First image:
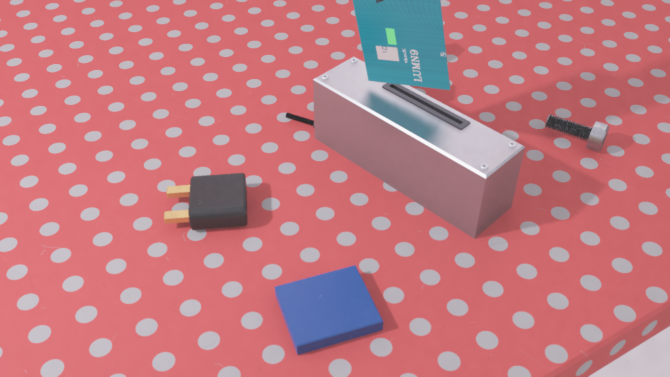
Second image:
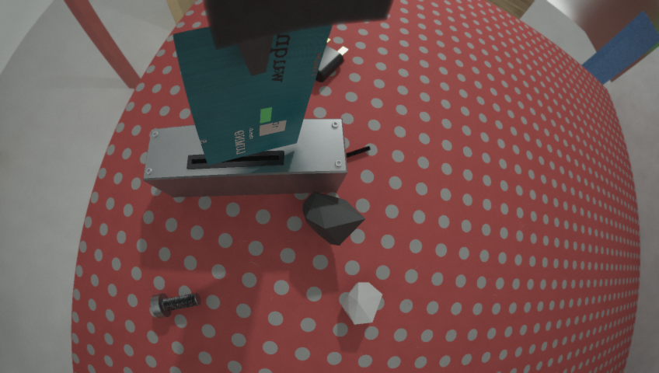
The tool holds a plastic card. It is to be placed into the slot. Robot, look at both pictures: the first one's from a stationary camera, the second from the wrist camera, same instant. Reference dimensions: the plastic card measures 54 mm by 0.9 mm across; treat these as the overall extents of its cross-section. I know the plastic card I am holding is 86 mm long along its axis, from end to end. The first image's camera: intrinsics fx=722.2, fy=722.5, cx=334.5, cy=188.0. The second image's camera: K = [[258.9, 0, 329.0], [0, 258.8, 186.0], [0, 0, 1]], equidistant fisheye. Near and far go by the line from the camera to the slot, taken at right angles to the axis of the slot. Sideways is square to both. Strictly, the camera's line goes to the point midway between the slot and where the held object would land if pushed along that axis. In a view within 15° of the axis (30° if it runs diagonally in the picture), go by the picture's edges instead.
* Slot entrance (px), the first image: x=424, y=103
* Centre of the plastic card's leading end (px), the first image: x=408, y=85
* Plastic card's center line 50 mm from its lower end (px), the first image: x=396, y=12
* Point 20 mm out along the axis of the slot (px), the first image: x=427, y=75
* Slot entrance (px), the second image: x=233, y=159
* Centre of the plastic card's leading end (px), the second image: x=253, y=153
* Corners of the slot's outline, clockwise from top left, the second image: x=191, y=159, x=279, y=155, x=279, y=159, x=191, y=164
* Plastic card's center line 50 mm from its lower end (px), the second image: x=253, y=93
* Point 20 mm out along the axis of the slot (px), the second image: x=225, y=145
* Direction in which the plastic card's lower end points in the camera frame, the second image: [-0.25, 0.38, 0.89]
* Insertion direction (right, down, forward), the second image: [-0.11, 0.27, 0.96]
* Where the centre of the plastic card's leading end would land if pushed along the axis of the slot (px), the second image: x=255, y=157
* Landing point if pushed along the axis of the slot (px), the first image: x=407, y=94

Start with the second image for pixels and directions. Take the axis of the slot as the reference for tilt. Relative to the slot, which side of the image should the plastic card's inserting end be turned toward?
Right

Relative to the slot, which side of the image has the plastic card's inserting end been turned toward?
Left

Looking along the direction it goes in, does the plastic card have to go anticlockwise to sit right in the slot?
No

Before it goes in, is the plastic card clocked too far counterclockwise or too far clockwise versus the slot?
counterclockwise

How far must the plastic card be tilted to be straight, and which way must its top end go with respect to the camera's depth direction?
2 degrees, top end toward the camera
